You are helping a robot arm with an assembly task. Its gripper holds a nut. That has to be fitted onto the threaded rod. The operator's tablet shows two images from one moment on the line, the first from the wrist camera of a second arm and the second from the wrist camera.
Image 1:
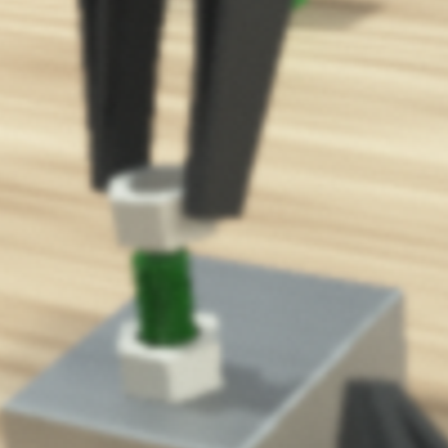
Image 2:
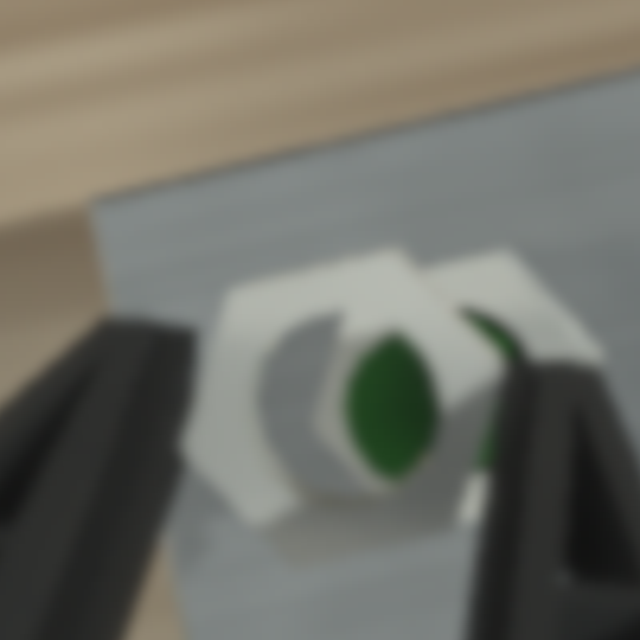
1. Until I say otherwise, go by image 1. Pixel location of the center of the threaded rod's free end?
(159, 253)
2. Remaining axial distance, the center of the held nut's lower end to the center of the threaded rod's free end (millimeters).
4.2 mm
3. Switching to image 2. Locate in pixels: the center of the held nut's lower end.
(351, 399)
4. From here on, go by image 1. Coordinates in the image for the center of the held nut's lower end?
(168, 231)
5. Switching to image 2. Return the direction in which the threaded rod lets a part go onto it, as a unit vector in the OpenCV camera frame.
[0.04, 0.07, 1.00]
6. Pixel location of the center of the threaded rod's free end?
(422, 408)
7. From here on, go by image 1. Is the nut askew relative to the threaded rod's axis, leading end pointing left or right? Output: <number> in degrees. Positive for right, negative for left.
3
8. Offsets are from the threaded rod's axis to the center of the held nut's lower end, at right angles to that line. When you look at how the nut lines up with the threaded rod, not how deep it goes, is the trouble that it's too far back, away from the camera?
No
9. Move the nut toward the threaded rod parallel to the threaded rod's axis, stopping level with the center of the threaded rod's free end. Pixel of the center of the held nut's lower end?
(171, 260)
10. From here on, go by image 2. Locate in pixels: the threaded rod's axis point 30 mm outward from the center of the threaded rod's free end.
(324, 457)
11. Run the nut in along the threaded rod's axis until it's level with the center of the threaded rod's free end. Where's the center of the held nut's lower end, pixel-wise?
(364, 394)
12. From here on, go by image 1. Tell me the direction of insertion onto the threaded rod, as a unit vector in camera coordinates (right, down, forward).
[0.09, 0.93, 0.36]
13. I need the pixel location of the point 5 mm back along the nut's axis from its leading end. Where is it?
(162, 195)
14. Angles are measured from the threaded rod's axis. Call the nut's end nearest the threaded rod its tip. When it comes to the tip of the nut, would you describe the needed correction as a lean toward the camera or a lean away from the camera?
Away
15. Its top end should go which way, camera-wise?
Toward the camera.
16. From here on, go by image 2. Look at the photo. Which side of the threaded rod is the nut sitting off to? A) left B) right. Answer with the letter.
A
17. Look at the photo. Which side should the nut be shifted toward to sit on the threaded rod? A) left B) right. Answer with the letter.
B
